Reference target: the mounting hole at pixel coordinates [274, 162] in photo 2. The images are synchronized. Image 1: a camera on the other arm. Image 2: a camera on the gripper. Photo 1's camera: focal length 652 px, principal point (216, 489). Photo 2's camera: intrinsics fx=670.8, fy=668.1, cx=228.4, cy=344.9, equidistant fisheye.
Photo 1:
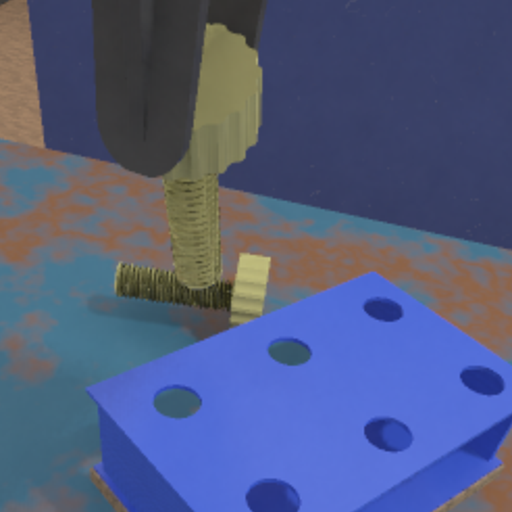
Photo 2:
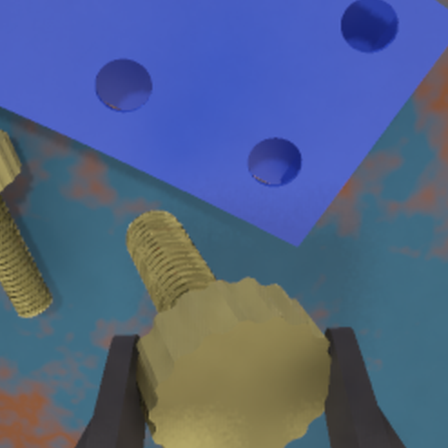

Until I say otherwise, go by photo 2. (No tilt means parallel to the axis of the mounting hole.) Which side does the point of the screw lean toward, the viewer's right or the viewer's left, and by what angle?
The viewer's left, 19°
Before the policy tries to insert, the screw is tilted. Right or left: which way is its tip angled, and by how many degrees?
Left, 19 degrees
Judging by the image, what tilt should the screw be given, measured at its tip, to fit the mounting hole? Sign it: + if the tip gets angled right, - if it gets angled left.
19°
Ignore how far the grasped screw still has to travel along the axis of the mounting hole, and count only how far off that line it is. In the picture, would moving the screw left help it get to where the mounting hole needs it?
No
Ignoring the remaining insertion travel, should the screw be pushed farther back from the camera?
No.
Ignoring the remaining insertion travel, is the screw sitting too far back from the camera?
Yes.
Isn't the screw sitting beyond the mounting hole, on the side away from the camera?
Yes
